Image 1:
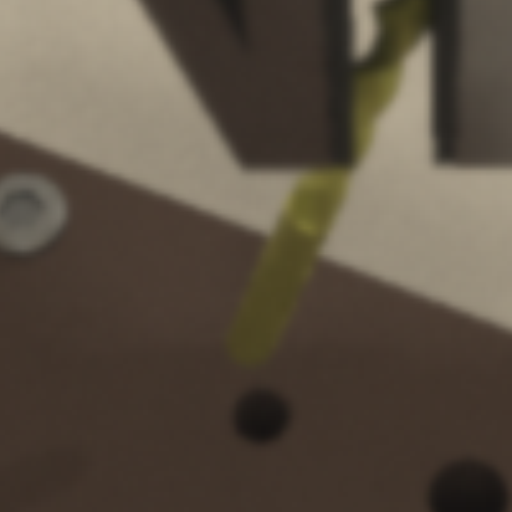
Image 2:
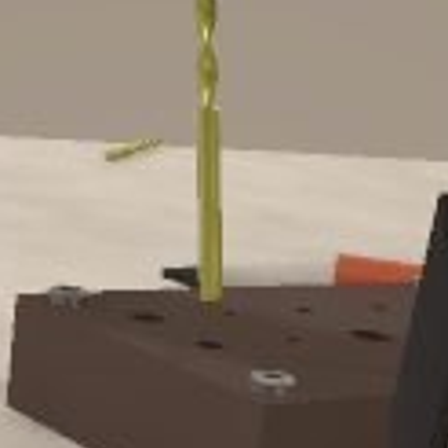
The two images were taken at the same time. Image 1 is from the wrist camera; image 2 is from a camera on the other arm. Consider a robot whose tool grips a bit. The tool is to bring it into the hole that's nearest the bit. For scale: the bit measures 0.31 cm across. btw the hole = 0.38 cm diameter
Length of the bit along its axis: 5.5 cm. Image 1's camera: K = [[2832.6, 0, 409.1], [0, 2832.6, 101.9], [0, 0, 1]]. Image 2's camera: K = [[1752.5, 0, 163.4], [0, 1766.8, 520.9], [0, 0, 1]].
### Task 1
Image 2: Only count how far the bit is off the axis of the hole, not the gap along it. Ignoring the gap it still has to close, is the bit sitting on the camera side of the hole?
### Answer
Yes
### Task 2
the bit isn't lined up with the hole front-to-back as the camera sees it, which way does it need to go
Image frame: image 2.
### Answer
back, away from the camera
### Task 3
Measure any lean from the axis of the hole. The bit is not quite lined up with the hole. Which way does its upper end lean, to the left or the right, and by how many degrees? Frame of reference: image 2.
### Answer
To the left, 9°
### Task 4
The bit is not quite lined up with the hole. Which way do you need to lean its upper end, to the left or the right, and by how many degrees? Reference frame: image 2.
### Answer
To the right, 9°
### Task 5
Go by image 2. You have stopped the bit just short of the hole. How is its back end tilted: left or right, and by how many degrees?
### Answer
Left, 9°
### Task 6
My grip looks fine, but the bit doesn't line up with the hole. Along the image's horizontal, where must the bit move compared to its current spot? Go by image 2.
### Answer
To the right of it.
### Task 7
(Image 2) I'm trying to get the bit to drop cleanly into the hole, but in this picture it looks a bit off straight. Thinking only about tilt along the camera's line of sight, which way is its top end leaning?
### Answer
Away from the camera
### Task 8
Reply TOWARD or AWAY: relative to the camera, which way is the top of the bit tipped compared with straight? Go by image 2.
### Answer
AWAY
